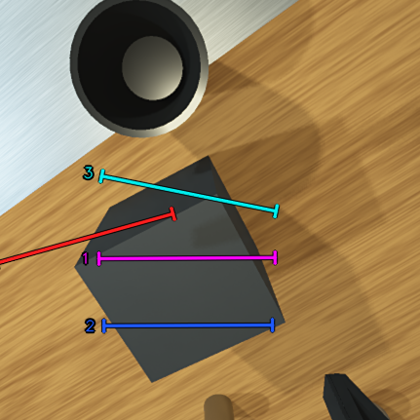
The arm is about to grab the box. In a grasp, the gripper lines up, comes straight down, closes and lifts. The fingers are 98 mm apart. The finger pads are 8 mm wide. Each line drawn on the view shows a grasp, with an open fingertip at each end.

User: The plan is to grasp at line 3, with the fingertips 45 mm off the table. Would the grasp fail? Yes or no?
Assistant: Yes
